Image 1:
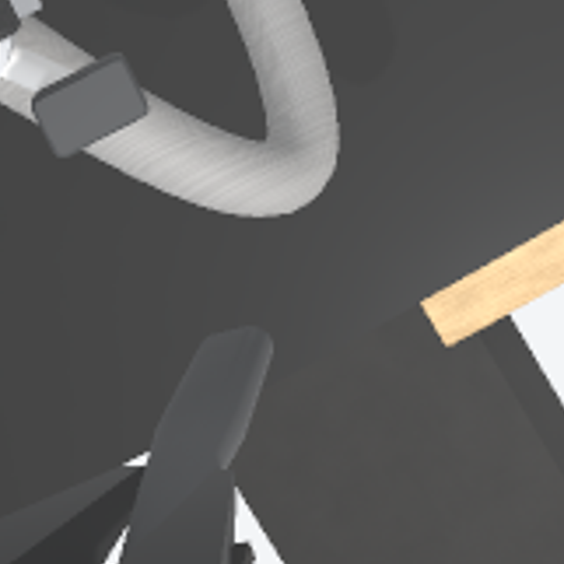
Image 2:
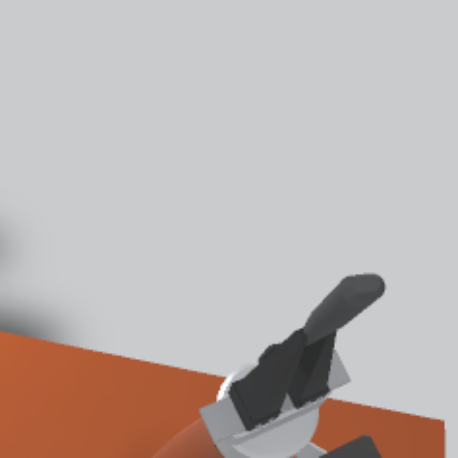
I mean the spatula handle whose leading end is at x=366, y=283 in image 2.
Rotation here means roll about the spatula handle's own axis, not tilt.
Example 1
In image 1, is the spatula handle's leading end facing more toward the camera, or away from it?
Away

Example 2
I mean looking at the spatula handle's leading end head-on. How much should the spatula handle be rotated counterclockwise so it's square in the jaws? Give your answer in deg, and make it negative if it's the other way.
14

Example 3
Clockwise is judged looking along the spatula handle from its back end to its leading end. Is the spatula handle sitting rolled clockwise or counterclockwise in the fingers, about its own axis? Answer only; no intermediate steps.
Counterclockwise

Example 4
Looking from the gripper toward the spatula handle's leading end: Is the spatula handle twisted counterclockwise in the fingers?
Yes

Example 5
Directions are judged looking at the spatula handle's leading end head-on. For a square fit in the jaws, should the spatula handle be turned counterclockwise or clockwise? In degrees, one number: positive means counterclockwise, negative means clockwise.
14
